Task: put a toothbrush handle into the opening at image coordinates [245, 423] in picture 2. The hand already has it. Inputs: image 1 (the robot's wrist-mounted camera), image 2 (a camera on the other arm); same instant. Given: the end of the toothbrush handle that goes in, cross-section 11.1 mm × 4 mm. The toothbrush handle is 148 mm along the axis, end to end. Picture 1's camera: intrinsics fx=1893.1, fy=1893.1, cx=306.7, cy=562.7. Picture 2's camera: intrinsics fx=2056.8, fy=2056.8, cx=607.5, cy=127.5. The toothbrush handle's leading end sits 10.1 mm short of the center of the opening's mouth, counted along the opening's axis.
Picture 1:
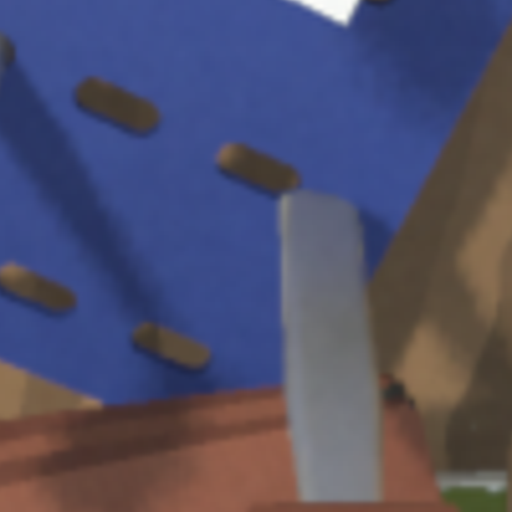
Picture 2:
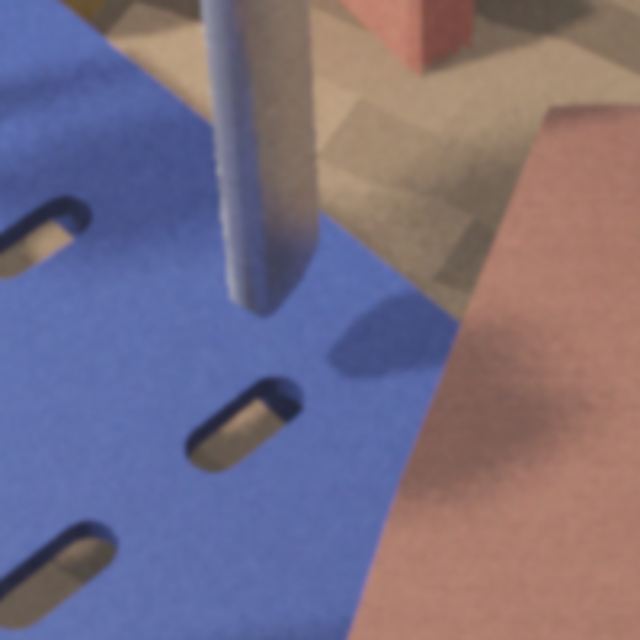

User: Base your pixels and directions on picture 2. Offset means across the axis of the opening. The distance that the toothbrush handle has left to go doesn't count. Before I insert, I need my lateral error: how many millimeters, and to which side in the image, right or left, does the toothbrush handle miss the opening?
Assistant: 4.0 mm, right

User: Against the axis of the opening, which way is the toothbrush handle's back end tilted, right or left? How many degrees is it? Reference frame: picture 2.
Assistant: 0°

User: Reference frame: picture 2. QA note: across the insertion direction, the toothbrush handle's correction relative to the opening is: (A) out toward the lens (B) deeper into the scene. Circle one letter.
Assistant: A

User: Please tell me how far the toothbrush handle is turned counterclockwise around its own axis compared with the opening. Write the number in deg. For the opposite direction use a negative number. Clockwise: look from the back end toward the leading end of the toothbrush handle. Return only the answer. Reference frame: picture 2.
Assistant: 14

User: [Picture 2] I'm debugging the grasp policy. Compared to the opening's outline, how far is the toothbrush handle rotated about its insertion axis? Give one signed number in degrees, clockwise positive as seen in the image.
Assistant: -14°

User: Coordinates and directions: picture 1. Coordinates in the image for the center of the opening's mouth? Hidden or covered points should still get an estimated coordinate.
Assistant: (259, 171)

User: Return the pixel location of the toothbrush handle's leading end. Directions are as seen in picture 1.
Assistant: (317, 200)

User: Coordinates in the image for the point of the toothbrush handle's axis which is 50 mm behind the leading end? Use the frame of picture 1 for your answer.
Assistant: (330, 360)

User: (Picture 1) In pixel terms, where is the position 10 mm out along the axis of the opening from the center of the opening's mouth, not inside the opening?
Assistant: (259, 197)

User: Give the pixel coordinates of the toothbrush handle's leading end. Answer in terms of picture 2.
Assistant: (278, 291)

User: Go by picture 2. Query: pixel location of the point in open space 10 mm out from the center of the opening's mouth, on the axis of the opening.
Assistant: (238, 359)

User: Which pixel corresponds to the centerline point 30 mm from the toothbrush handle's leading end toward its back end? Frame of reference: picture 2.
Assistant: (261, 65)

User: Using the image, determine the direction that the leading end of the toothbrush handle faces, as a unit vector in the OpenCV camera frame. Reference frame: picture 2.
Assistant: [-0.08, 0.67, 0.74]

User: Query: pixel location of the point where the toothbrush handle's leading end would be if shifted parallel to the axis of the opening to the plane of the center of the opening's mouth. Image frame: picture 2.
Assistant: (283, 356)

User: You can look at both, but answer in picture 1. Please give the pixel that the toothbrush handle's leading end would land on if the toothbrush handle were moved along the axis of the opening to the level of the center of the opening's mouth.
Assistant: (315, 174)
